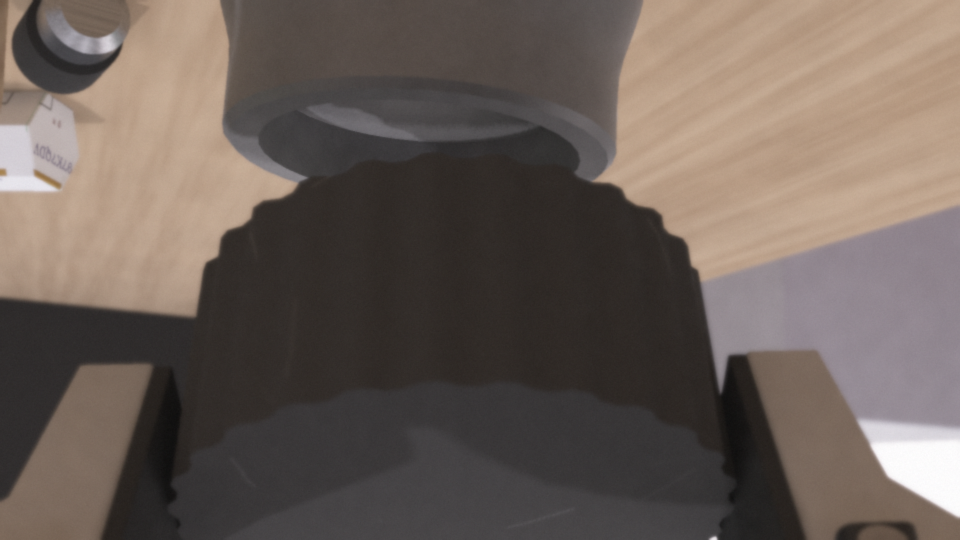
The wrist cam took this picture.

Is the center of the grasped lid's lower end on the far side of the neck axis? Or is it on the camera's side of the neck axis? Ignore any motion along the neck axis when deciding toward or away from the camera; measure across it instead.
Camera's side
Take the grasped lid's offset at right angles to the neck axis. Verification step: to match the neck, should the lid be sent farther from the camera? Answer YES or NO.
YES
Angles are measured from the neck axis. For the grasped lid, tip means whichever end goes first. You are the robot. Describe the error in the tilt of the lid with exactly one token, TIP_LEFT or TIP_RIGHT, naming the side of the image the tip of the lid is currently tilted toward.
TIP_LEFT
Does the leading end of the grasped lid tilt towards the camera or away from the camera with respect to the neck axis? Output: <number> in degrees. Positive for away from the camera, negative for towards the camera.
24.5
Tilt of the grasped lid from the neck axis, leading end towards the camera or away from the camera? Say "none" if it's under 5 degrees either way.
Away
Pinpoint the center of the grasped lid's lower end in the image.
(451, 318)
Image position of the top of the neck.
(420, 156)
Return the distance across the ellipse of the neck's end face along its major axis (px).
379 px
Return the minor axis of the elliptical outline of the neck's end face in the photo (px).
114 px
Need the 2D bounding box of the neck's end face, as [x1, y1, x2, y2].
[229, 88, 607, 205]
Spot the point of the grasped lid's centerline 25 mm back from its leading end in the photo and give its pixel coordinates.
(454, 513)
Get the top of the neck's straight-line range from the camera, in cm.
14.7 cm
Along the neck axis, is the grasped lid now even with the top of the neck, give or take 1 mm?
No
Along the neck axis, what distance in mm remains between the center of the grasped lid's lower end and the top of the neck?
22.8 mm
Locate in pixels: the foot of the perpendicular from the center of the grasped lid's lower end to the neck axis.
(408, 327)
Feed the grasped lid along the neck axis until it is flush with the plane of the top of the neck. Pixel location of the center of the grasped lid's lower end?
(462, 136)
